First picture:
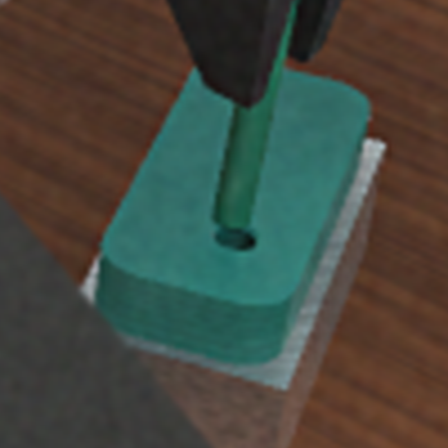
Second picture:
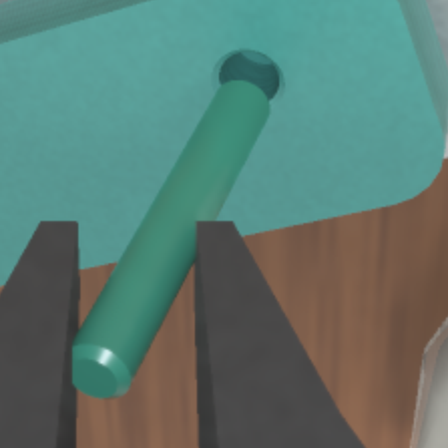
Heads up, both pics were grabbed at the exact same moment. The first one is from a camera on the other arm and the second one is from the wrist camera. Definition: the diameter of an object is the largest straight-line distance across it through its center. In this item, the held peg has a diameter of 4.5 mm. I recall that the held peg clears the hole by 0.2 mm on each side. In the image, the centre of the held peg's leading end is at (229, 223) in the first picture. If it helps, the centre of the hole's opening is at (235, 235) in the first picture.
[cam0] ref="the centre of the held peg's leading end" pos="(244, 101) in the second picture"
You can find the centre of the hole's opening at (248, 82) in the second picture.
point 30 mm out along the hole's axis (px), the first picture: (272, 13)
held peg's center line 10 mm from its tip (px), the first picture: (245, 147)
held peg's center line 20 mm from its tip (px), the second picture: (158, 258)
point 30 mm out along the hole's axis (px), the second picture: (159, 332)
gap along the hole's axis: 1.2 mm
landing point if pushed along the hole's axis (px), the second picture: (247, 93)
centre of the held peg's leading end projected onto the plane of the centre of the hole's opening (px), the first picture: (228, 232)
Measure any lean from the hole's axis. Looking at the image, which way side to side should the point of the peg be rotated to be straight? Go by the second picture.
Left
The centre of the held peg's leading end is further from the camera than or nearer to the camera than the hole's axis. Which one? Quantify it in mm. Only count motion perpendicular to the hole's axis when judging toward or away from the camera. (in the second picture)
0.9 mm further
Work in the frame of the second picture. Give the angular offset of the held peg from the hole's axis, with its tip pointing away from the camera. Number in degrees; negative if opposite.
-3.0
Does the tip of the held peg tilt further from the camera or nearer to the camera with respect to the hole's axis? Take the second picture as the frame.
nearer
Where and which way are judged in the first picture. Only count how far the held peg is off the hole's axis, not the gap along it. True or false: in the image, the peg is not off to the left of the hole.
False
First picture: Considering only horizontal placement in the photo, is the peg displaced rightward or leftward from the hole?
It's displaced leftward.
